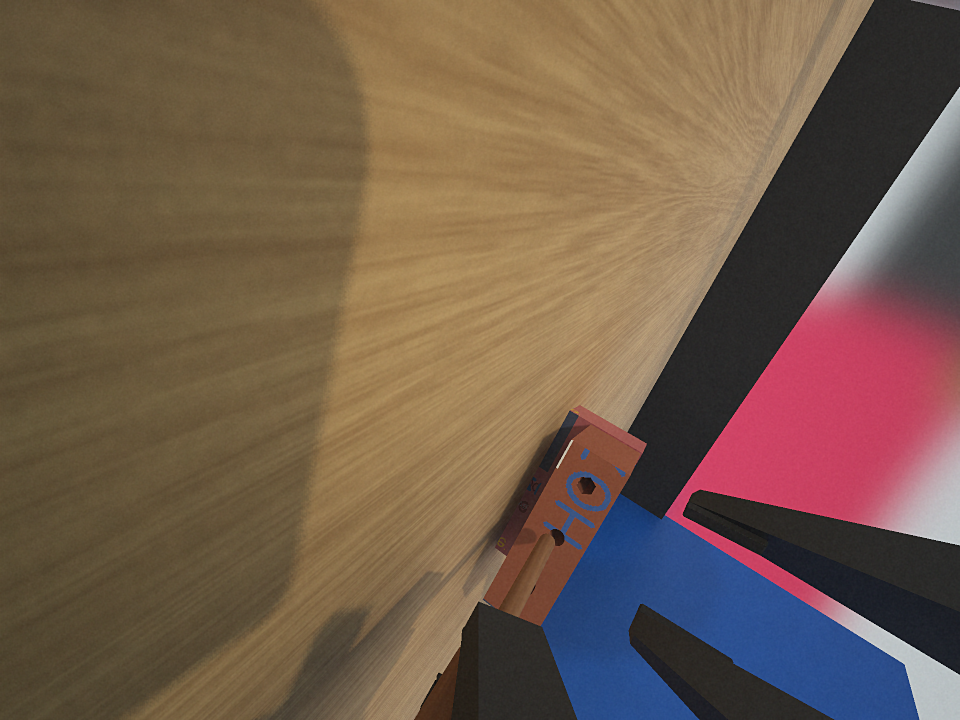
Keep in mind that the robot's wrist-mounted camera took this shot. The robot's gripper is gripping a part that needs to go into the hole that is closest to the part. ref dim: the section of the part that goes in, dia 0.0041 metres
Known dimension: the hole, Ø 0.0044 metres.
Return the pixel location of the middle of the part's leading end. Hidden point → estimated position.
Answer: (547, 541)
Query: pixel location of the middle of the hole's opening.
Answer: (556, 537)
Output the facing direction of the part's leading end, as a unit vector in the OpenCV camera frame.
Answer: [0.38, -0.13, 0.91]
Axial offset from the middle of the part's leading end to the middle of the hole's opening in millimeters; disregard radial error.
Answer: 4.9 mm
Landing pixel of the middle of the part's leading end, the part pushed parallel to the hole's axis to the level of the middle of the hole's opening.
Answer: (552, 534)
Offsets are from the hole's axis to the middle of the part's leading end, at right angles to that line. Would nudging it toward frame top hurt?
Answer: Yes
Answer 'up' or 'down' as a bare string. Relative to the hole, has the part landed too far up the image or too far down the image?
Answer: up
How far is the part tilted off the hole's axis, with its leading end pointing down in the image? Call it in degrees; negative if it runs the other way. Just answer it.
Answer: -6.4
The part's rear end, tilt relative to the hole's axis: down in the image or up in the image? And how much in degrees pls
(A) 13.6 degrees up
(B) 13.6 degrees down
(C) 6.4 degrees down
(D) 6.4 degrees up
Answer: C
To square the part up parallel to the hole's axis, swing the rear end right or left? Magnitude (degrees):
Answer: 0.8 degrees left
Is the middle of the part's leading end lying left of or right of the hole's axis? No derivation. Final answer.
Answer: Left
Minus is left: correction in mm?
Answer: 1.1 mm
